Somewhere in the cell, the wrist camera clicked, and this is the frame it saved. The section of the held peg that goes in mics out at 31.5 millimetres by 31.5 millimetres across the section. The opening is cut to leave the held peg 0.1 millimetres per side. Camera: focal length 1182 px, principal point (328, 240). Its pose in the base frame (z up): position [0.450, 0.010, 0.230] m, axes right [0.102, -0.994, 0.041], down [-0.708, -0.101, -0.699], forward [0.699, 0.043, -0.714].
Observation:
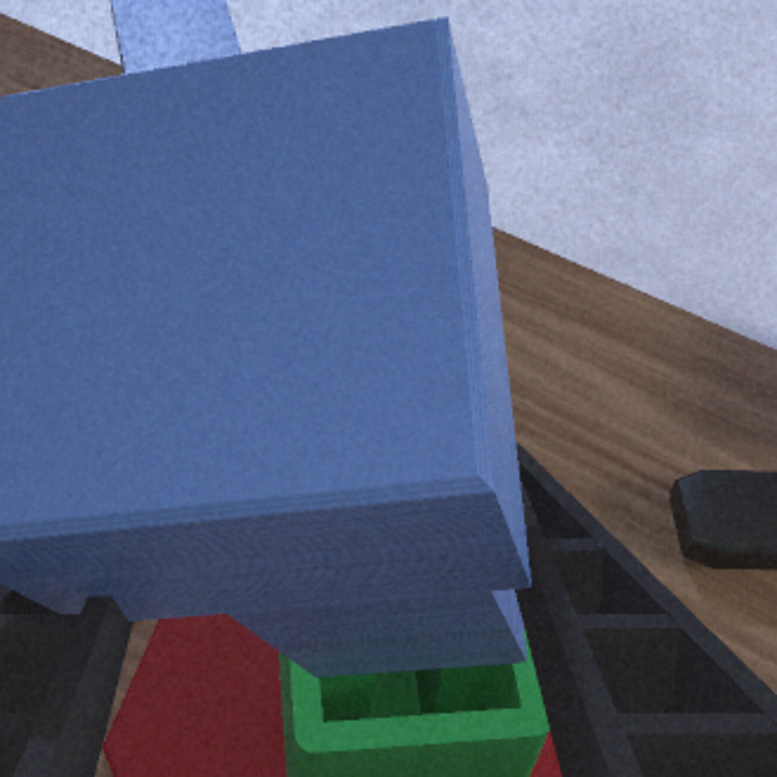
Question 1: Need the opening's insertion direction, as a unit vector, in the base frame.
[0.00, 0.00, -1.00]
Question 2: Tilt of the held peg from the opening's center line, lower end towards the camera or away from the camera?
away
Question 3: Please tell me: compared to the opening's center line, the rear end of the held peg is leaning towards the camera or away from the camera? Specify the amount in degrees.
towards, 18°
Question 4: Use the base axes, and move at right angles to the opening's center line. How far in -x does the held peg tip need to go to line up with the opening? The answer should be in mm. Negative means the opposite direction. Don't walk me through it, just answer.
-1.1
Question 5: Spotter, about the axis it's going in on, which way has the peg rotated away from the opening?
Clockwise
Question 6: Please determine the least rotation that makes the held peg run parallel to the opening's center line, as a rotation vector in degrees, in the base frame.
[15, 16, 0]
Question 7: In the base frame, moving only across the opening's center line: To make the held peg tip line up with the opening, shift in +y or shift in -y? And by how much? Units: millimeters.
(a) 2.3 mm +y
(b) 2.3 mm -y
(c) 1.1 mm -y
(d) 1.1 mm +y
c
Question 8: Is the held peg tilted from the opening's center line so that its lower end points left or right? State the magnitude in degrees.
right, 13°
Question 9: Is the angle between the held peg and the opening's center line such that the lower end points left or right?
right
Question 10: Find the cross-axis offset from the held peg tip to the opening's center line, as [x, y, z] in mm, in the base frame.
[1.1, -1.1, 0.0]
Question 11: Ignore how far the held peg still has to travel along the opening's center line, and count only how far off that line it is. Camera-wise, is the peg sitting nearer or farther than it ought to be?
nearer
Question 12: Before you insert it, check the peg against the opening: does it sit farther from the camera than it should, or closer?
Closer
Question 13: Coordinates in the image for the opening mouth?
(409, 620)
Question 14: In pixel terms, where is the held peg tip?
(414, 563)
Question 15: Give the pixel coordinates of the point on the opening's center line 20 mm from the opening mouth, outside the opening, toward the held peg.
(421, 559)
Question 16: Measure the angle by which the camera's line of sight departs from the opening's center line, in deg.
27°
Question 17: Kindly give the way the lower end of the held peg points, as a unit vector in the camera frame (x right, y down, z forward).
[0.24, 0.49, 0.84]
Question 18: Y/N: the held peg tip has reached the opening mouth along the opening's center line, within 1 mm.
no
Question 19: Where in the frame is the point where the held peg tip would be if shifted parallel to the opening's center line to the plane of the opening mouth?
(402, 625)
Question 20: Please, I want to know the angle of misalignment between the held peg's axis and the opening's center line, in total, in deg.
21°
